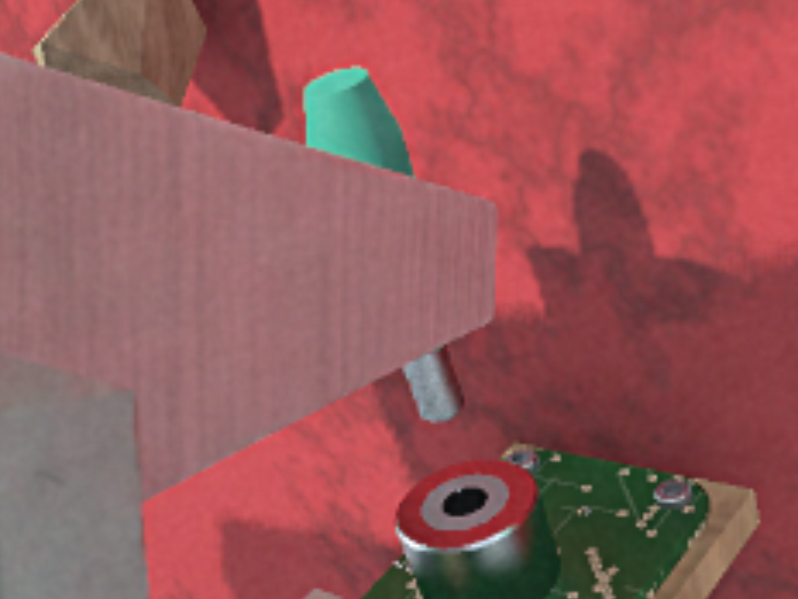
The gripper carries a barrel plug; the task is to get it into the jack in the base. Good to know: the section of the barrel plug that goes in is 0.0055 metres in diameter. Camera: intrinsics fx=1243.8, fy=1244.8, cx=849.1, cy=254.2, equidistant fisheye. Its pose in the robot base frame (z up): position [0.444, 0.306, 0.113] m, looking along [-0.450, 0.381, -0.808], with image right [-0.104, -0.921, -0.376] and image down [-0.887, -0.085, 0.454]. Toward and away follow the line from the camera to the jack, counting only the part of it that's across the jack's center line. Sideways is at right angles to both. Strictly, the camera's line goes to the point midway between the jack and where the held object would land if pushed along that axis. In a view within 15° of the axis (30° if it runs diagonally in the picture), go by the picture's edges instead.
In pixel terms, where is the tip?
x=444, y=411
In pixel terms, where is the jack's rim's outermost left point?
x=442, y=509
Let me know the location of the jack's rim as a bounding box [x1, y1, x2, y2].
[441, 487, 488, 517]
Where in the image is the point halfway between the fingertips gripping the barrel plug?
x=415, y=253
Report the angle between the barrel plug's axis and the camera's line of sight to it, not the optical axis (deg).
56.3°
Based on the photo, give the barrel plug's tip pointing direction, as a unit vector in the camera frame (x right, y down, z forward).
[0.11, 0.85, 0.52]
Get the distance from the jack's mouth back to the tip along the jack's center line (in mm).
12 mm
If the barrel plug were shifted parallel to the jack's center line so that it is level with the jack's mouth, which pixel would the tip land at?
x=471, y=497
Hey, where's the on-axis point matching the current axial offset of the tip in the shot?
x=436, y=416
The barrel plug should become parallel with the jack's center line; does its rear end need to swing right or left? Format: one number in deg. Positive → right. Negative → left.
2.1
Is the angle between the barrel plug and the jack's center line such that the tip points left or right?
right
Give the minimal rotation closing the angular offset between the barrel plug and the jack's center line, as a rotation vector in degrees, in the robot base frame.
[0, 4, 1]
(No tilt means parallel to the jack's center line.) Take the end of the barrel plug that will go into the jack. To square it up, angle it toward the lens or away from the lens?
Toward the lens
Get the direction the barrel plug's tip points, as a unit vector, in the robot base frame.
[-1.00, 0.02, -0.07]
